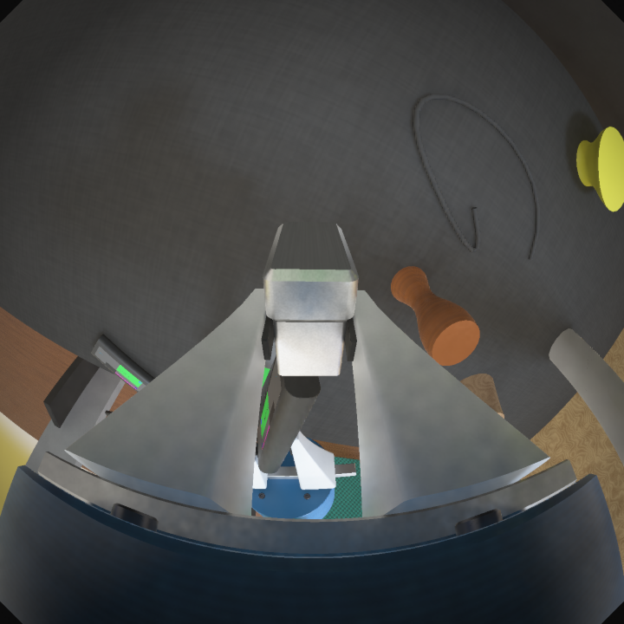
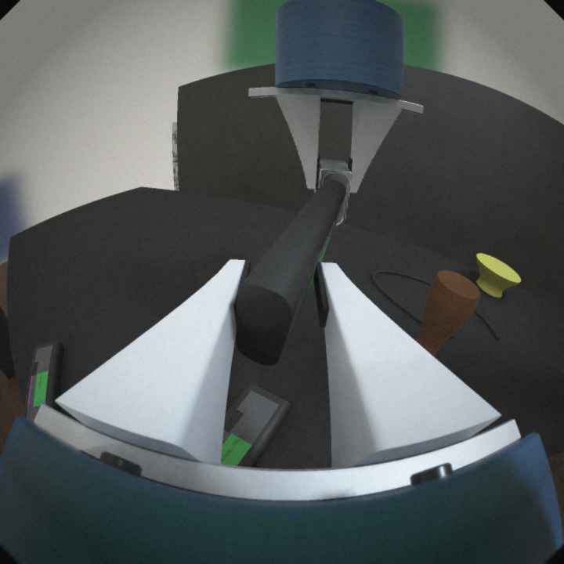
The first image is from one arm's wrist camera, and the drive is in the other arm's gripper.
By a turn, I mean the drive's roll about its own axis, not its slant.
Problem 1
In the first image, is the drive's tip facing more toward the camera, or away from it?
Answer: toward
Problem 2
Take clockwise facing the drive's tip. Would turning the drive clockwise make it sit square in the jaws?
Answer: yes
